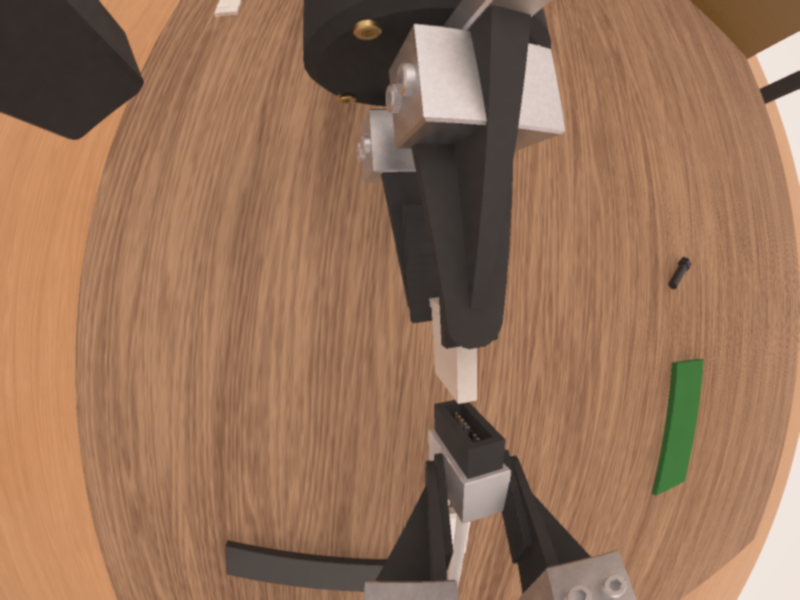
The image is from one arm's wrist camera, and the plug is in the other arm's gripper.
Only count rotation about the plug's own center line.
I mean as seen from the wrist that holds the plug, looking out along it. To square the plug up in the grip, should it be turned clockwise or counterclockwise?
counterclockwise
